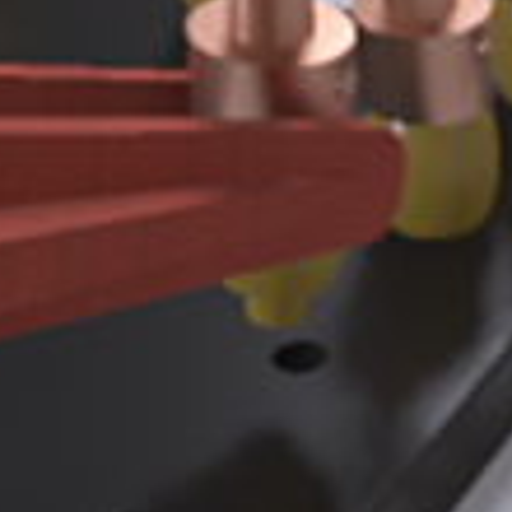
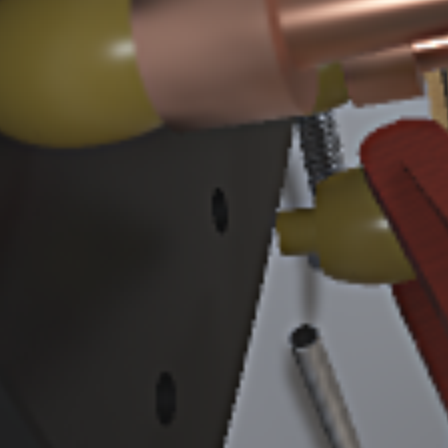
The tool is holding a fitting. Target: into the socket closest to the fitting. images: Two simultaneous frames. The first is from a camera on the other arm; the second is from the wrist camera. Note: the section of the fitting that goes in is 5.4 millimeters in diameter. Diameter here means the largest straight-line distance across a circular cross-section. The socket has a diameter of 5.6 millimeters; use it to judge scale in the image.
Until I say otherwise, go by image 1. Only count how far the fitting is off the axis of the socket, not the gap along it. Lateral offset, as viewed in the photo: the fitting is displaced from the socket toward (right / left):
Left
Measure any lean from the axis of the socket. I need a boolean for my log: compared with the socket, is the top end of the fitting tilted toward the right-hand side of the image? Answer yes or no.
yes
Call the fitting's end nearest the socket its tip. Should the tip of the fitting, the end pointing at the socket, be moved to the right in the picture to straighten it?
Yes
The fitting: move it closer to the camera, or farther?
Farther
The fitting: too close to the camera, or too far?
Too close
